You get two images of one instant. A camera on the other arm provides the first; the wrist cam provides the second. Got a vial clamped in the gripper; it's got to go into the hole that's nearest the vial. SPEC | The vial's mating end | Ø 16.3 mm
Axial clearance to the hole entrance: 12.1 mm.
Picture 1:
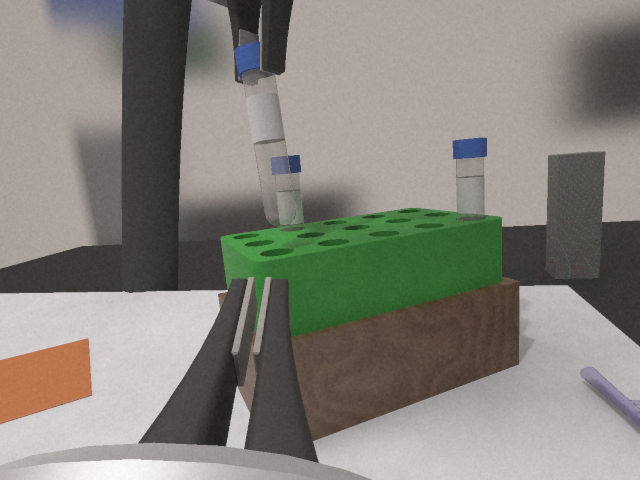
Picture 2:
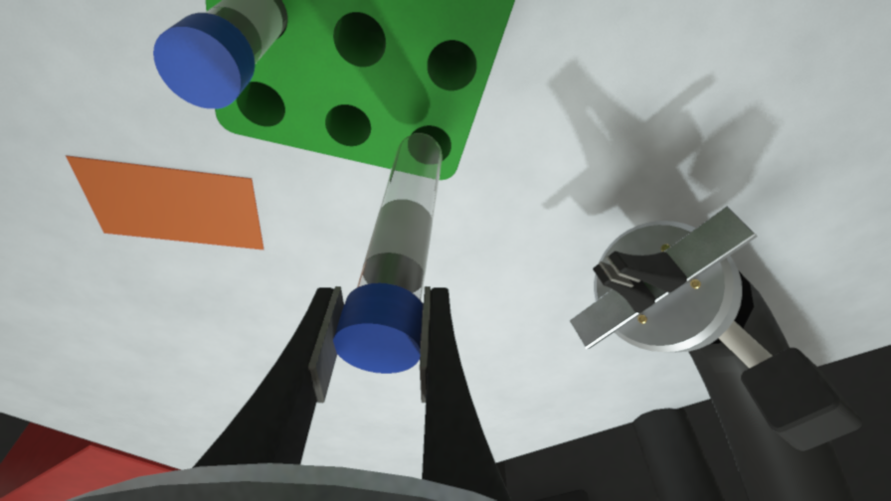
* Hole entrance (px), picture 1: (276, 252)
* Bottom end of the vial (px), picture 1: (283, 226)
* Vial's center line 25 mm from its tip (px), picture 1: (275, 178)
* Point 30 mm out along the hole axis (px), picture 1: (270, 193)
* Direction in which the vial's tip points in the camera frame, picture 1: [0.15, 0.98, 0.14]
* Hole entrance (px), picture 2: (429, 145)
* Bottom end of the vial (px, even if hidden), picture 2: (421, 145)
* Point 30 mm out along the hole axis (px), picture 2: (427, 189)
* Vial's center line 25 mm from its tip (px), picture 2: (413, 184)
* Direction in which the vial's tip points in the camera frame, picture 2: [0.07, -0.69, 0.72]
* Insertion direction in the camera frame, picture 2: [-0.01, -0.68, 0.73]
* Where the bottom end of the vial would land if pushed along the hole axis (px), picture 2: (422, 129)
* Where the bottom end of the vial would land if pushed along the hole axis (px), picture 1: (285, 249)
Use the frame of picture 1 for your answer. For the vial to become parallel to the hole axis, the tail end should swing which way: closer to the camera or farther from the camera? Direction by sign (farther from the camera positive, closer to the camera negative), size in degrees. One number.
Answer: -4
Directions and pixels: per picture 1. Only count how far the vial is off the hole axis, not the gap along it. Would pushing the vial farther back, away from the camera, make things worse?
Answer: Yes
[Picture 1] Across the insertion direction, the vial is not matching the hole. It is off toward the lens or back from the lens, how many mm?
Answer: Back from the lens, 5.9 mm.
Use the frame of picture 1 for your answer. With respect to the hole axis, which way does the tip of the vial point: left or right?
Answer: Right
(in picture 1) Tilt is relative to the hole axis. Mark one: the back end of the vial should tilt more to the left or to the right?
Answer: right
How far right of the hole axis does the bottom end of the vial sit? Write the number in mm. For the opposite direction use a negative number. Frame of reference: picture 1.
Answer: 4.6
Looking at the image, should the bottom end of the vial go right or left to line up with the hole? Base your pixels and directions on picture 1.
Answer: Left
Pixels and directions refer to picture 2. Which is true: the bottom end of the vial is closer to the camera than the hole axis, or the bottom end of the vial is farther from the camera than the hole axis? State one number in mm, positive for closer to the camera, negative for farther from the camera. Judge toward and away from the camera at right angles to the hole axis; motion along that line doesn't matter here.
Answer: 6.8
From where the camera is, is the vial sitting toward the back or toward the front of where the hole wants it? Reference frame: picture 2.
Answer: front
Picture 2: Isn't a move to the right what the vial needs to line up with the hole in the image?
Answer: Yes
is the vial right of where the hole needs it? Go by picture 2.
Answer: no
